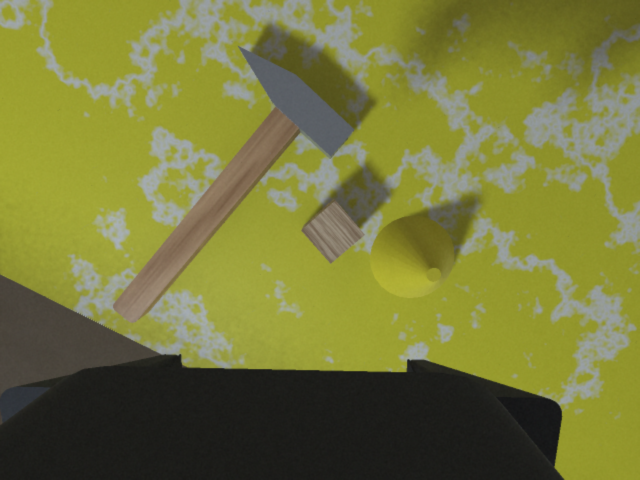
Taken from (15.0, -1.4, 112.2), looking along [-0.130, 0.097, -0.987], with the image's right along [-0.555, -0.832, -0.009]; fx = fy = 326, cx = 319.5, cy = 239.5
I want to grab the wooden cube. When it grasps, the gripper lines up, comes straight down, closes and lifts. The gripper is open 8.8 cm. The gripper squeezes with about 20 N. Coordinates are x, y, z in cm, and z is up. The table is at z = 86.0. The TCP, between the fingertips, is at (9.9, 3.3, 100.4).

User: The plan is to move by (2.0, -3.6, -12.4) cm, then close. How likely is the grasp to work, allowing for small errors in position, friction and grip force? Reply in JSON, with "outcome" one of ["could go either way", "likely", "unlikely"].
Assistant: {"outcome": "likely"}

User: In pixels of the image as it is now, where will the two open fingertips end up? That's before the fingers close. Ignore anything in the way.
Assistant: (273, 228) and (391, 231)
